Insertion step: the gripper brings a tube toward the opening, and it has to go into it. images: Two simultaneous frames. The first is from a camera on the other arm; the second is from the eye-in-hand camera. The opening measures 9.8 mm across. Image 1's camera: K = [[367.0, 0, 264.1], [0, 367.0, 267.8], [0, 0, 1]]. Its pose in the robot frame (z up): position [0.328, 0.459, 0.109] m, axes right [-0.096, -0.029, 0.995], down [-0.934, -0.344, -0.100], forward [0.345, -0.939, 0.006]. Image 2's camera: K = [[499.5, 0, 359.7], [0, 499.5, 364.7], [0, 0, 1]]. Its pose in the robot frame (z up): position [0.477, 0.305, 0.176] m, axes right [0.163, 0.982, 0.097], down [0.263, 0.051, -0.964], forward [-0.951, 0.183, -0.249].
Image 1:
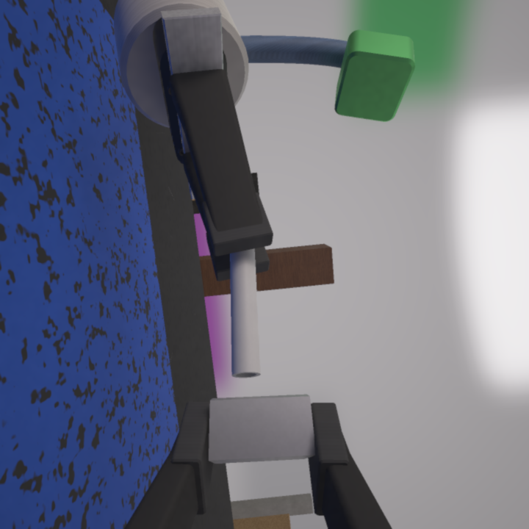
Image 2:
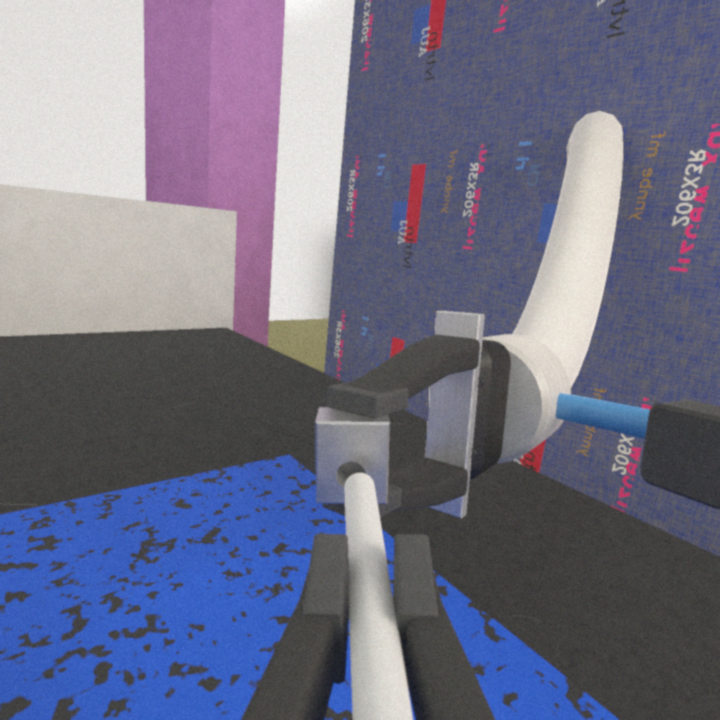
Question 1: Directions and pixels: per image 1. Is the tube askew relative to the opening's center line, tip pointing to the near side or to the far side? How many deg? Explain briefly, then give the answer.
Tip at [246, 375]
30 mm back along its center line: [243, 290]
If it were straight, that would be at [244, 291]
The difference has a component of 1.6 px to the near side
At about 1.23 px/mm, that's 1.6 / 1.23 = 1.3 mm
Its back end leans asin(1.3 / 30) = 2° that way, so its tip points to the far side
So: 2° to the far side
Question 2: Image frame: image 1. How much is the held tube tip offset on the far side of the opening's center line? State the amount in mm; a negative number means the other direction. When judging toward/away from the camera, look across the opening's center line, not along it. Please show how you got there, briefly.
Image 1: tip at [246, 375], opening at [246, 403]
Image 2: tip at [359, 486], opening at [351, 475]
Let g be the gap along the axis, d the offset away from image 1's camera, and s the offset to the right in image 1
s ≈ 0.0 mm
In image 1 it looks 8.7 mm out along the axis: 0.99 g - 0.17 d = 8.7
In image 2 it looks 2.8 mm across the axis (right is positive): -1.0 d - 0.02 s = 2.8
Solving: g = 8.3 mm, d = -2.8 mm
So: -2.8
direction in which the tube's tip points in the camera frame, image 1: [0.05, 0.89, -0.46]
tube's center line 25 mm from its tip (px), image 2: [363, 529]
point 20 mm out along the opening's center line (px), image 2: [350, 504]
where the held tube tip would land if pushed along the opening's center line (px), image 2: [359, 475]
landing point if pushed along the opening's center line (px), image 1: [246, 402]
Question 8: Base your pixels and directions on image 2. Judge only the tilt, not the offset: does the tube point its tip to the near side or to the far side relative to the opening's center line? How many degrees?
0°
